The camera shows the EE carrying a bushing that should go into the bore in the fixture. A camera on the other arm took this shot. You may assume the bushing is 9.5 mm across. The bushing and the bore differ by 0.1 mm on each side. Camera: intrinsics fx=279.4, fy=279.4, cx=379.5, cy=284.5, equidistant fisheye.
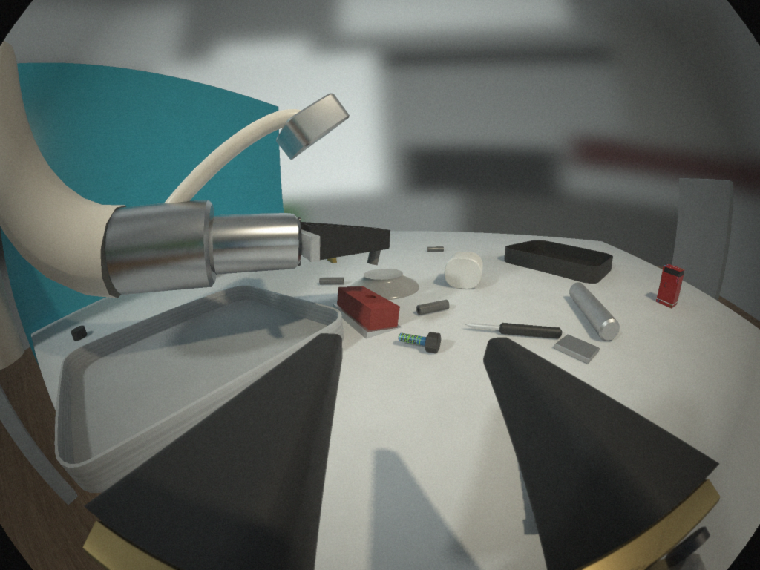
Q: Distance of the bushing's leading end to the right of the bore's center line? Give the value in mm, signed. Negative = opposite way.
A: -1

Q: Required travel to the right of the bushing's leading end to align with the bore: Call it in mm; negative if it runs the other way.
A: 1

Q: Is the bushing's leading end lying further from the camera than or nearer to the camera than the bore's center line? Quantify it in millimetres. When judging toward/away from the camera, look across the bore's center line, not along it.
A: Hard to tell from this view: probably between 4 mm nearer and 10 mm further. I'd look again from closer, or from another side.

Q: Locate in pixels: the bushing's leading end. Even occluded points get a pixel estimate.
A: x=372, y=264

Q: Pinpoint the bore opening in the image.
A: x=370, y=296

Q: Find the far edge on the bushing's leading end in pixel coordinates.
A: x=372, y=263

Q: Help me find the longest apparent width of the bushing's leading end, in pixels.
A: 11 px

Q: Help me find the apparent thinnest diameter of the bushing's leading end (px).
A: 1 px

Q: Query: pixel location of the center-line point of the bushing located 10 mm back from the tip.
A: x=374, y=252

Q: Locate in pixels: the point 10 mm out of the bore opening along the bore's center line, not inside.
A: x=371, y=285

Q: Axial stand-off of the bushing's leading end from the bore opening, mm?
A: 29 mm

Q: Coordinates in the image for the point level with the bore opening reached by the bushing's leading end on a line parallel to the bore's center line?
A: x=369, y=296

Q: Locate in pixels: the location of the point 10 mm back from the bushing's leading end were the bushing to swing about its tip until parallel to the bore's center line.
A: x=373, y=252
